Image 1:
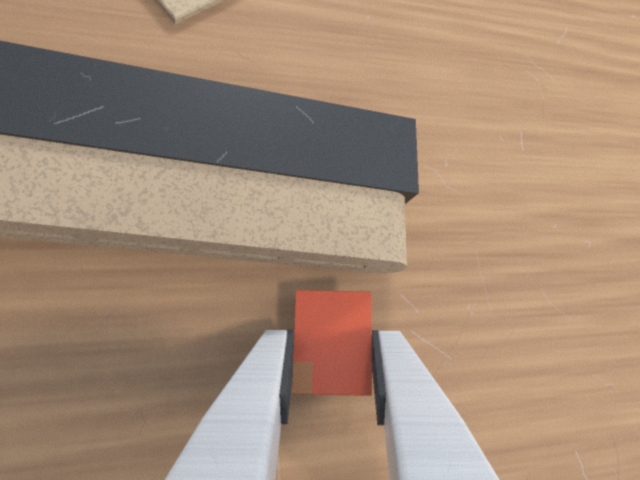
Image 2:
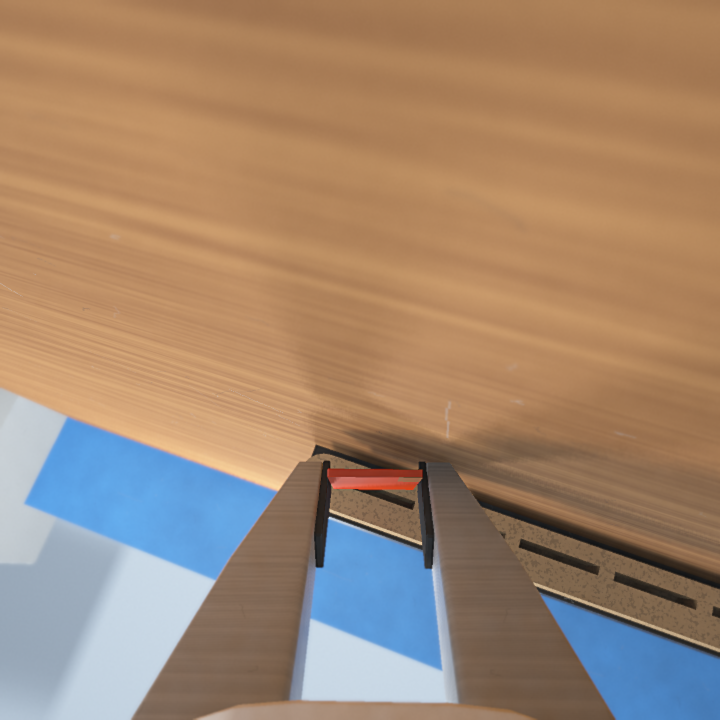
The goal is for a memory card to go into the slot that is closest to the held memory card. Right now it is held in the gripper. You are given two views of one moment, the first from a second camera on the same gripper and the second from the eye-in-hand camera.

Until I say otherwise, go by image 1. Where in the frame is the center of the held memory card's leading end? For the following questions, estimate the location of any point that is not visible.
[333, 291]

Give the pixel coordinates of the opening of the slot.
[330, 263]

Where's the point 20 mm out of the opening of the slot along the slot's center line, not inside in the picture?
[329, 325]

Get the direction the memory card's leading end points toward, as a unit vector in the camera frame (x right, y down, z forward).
[0.03, -0.95, 0.31]

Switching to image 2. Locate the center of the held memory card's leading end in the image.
[373, 485]

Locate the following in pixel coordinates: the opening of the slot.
[377, 492]

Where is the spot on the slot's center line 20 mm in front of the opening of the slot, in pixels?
[377, 486]

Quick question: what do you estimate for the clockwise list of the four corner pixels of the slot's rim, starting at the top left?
[341, 475], [415, 501], [412, 510], [338, 484]

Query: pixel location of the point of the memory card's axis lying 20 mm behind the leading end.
[374, 478]

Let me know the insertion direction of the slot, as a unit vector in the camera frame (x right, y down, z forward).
[0.02, 0.31, 0.95]

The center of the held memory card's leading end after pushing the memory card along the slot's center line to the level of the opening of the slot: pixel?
[373, 488]

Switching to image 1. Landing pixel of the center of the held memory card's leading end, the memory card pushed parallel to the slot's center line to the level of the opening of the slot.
[334, 264]

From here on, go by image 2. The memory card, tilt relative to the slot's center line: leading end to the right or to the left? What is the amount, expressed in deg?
1° left

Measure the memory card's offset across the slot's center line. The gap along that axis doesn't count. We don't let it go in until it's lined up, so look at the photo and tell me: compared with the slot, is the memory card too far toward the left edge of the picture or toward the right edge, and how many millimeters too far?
Toward the left edge, 1 mm

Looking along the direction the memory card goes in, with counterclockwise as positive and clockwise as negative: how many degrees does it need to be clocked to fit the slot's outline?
-19°

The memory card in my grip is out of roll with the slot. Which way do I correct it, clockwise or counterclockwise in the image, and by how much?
Clockwise, by 19°.

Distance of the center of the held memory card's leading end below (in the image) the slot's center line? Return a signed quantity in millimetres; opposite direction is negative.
-1

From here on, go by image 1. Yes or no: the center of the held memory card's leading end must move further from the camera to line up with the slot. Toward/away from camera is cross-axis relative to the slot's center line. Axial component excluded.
No
